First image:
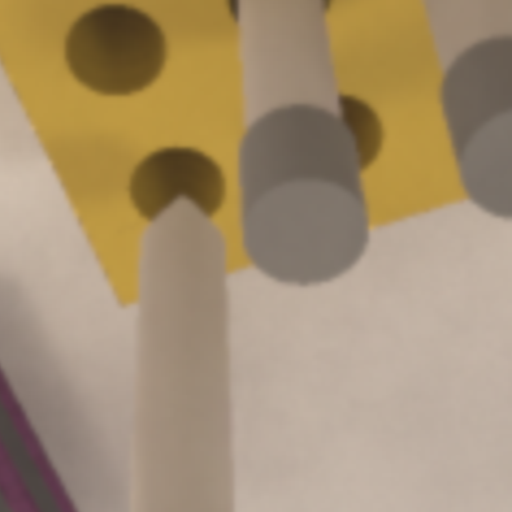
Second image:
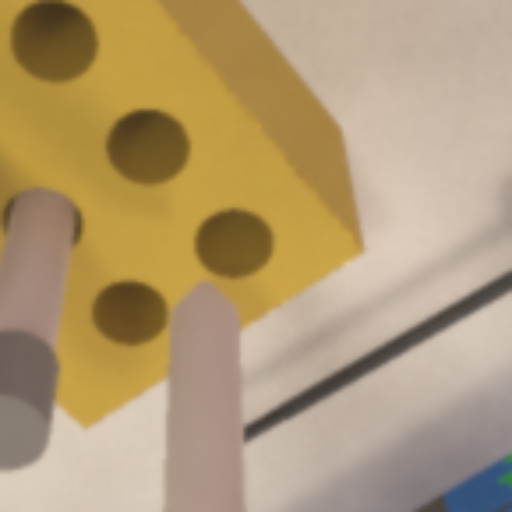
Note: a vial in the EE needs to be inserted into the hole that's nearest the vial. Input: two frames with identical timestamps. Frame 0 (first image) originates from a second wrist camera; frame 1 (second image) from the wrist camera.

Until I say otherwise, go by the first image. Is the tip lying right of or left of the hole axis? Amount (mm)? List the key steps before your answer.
Tip at [182, 206], hole at [177, 188]
Gap along the axis ≈ 10.0 mm
Pushed straight in, it lands at [182, 157]
Its miss has a component of 5.0 px right
Scale that way ≈ 8.95 px/mm
Offset = 5.0 / 8.95 = 0.6 mm
Final answer: right, 0.6 mm

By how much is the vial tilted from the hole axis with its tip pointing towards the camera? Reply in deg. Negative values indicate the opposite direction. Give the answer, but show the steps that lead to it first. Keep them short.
Tip at [182, 206]
30 mm back along its center line: [182, 382]
If it were straight, that would be at [182, 382]
The difference has a component of 0.0 px farther from the camera
At about 8.6 px/mm, that's 0.0 / 8.6 = 0.0 mm
Its back end leans asin(0.0 / 30) = 0° that way
Final answer: 0

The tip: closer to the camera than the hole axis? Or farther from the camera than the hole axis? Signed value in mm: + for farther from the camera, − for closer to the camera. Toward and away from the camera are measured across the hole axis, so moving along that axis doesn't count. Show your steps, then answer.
The first image: tip at [182, 206], hole at [177, 188]
The second image: tip at [204, 287], hole at [234, 244]
Let g be the gap along the axis, d the offset away from the first image's camera, and s the offset to the right in the first image
s ≈ 0.6 mm
In the first image it looks 1.9 mm out along the axis: 0.53 g + 0.85 d = 1.9
In the second image it looks 5.5 mm out along the axis: 0.51 g - 0.22 d - 0.83 s = 5.5
Solving: g = 10.0 mm, d = -4.0 mm
Final answer: -4.0

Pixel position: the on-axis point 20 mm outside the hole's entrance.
[177, 291]

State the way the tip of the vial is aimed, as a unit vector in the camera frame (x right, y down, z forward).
[0.00, -0.57, 0.82]

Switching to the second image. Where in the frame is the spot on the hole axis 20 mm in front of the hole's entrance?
[236, 326]

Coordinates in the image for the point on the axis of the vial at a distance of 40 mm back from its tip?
[204, 489]

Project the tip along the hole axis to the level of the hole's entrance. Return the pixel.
[204, 248]

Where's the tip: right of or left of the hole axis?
left

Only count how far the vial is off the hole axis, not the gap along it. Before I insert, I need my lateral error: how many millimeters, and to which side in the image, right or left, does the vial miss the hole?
4.0 mm, left
